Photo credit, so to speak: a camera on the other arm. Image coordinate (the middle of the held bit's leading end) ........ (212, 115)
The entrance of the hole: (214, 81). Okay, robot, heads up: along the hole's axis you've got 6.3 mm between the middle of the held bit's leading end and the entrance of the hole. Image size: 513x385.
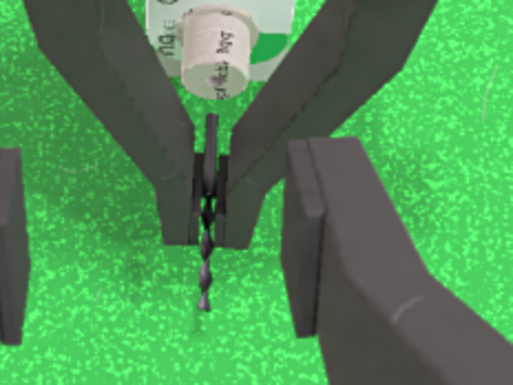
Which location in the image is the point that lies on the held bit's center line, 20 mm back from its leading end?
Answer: (209, 189)
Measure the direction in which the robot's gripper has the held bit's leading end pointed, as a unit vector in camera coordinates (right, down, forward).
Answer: [0.06, -0.85, 0.53]
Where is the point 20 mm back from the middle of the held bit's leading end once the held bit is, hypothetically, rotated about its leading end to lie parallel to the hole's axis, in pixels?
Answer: (208, 191)
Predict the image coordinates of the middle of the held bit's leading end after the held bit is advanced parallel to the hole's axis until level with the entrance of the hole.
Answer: (213, 92)
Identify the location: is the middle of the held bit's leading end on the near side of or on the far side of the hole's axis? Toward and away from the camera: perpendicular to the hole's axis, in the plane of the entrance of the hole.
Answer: Far side
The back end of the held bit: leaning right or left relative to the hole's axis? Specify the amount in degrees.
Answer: 1° right
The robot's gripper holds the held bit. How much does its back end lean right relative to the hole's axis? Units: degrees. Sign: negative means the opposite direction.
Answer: +1
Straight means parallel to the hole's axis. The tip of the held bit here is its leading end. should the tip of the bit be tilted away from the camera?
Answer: no
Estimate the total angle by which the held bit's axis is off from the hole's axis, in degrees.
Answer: 3
